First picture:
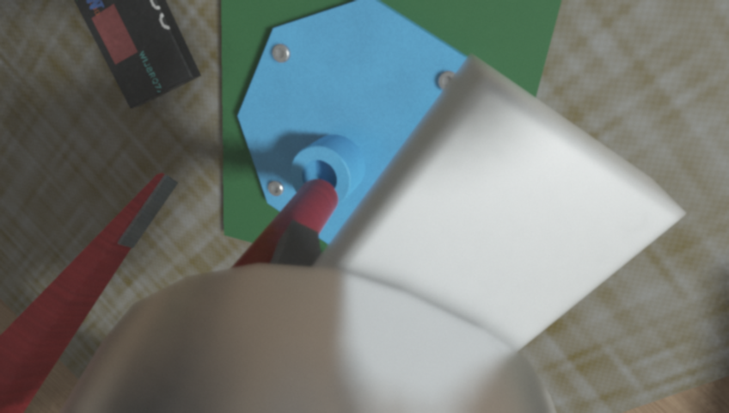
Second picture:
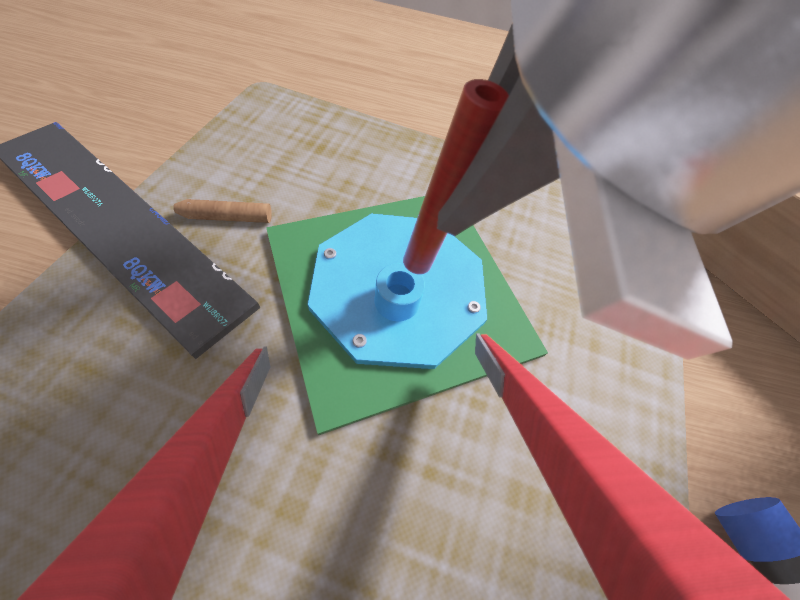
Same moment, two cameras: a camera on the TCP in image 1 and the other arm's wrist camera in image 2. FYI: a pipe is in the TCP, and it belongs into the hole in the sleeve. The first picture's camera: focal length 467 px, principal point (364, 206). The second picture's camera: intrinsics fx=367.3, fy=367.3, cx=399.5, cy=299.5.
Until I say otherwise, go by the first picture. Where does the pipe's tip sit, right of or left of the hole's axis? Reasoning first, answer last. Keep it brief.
Tip at (318, 197), hole at (319, 178)
Gap along the axis ≈ 13.7 mm
Pushed straight in, it lands at (335, 182)
Its miss has a component of 15.9 px right
Scale that way ≈ 2.89 px/mm
Offset = 15.9 / 2.89 = 5.5 mm
Final answer: Right
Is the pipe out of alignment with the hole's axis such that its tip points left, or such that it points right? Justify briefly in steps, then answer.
Tip at (318, 197)
10 mm back along its center line: (307, 212)
If it were straight, that would be at (305, 210)
The difference has a component of 2.7 px right
At about 3.33 px/mm, that's 2.7 / 3.33 = 0.8 mm
Its tail end leans asin(0.8 / 10) = 5° that way, so its tip points left
Final answer: Left
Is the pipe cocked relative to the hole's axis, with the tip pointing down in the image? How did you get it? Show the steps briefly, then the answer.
Tip at (318, 197)
10 mm back along its center line: (307, 212)
If it were straight, that would be at (305, 210)
The difference has a component of 1.9 px down in the image
At about 3.31 px/mm, that's 1.9 / 3.31 = 0.6 mm
Its tail end leans asin(0.6 / 10) = 3° that way, so its tip points up in the image
Final answer: No
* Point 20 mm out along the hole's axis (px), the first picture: (292, 199)
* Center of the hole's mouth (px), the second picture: (400, 282)
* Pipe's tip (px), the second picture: (417, 262)
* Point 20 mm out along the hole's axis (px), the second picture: (405, 255)
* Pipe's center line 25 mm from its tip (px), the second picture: (434, 221)
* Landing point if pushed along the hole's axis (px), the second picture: (412, 280)
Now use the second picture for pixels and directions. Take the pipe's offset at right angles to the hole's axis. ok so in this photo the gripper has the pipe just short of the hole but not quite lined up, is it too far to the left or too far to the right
too far to the right
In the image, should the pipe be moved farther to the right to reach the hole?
No
